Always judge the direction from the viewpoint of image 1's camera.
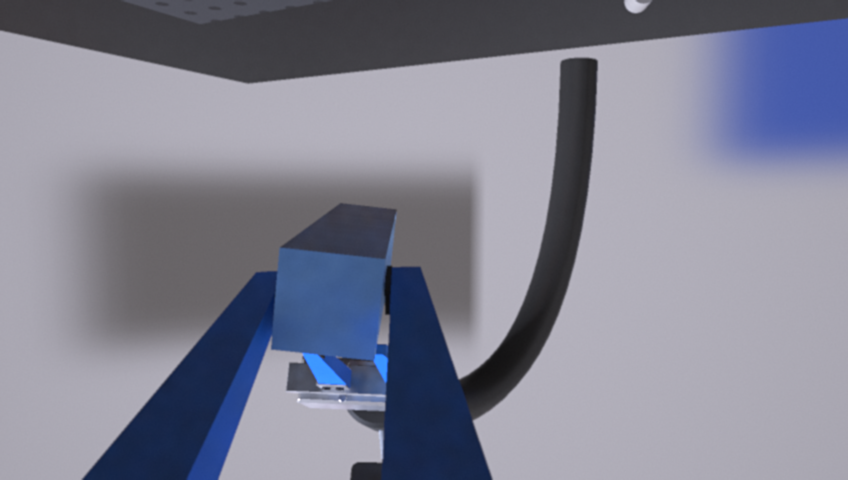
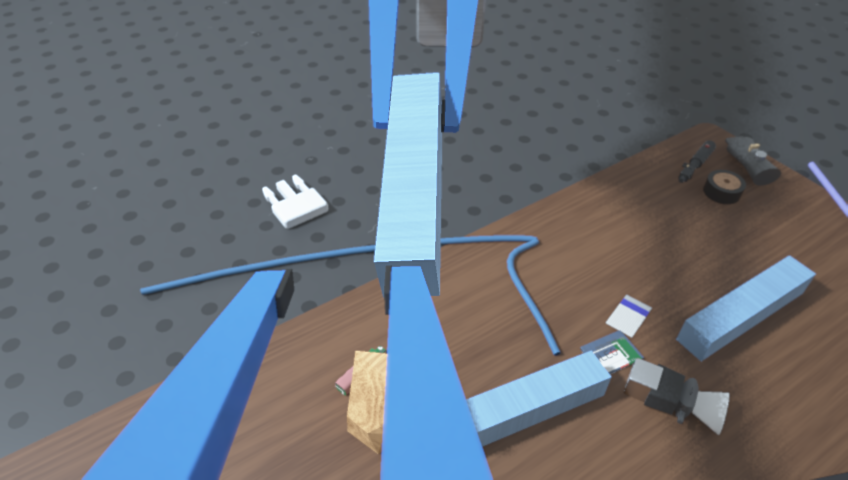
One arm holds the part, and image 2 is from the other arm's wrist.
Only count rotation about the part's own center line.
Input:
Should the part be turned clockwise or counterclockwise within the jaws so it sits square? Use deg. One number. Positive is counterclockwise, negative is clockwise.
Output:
8.4
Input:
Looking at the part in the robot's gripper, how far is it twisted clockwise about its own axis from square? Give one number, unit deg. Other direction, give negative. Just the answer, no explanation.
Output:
8.4
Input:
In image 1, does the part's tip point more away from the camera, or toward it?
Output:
Away
